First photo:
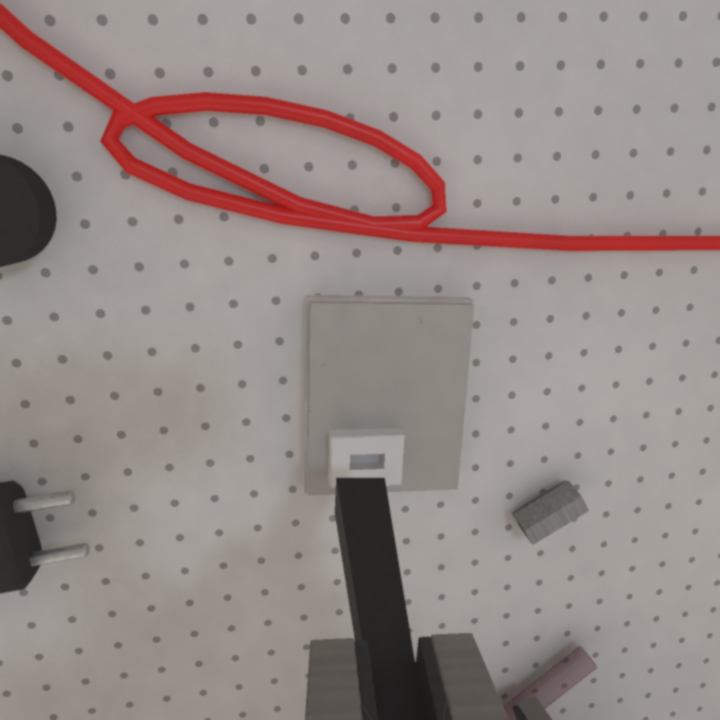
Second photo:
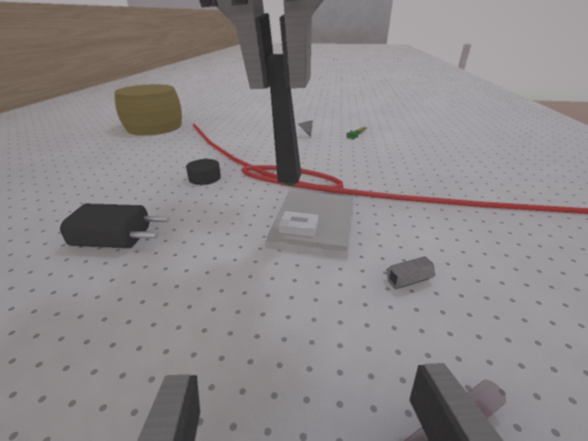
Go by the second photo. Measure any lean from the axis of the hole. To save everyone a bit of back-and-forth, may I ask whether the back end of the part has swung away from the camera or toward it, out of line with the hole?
Toward
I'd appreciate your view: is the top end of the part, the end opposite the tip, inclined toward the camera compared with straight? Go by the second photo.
Yes
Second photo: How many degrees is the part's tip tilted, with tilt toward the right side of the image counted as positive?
4.5°
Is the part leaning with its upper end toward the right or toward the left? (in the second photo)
Its upper end is leaning toward the left.
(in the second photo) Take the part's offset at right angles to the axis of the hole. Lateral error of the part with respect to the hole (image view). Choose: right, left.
Left
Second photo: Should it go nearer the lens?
Yes
